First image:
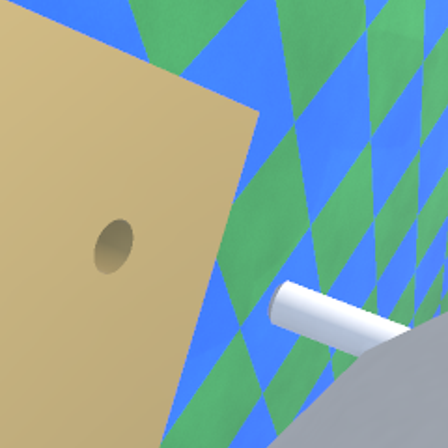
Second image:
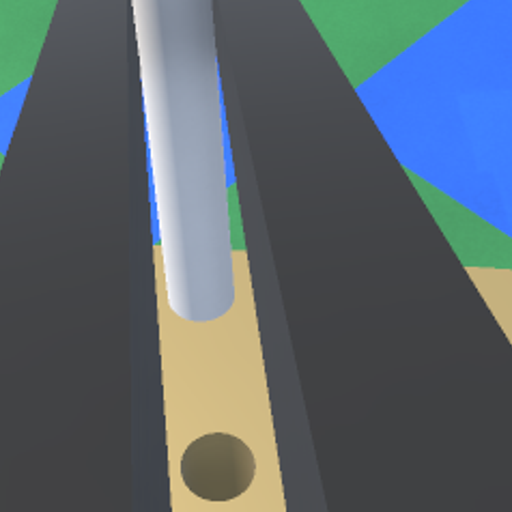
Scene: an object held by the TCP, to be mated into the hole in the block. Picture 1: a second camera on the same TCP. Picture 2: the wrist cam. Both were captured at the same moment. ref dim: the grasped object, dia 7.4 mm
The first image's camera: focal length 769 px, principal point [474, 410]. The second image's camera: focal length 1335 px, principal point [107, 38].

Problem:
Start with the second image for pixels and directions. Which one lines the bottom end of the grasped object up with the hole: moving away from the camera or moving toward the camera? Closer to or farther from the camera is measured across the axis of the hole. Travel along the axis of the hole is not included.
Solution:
toward
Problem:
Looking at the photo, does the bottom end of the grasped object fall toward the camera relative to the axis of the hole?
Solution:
no
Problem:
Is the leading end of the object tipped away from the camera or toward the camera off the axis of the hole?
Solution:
toward
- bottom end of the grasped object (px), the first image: [275, 300]
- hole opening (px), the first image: [114, 246]
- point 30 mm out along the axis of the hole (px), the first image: [283, 319]
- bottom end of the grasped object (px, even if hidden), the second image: [201, 301]
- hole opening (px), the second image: [217, 466]
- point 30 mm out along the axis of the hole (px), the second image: [201, 323]
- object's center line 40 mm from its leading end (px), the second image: [173, 14]
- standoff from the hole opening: 25.5 mm
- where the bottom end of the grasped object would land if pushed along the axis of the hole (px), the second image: [215, 421]
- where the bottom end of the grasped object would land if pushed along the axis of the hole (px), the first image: [138, 242]
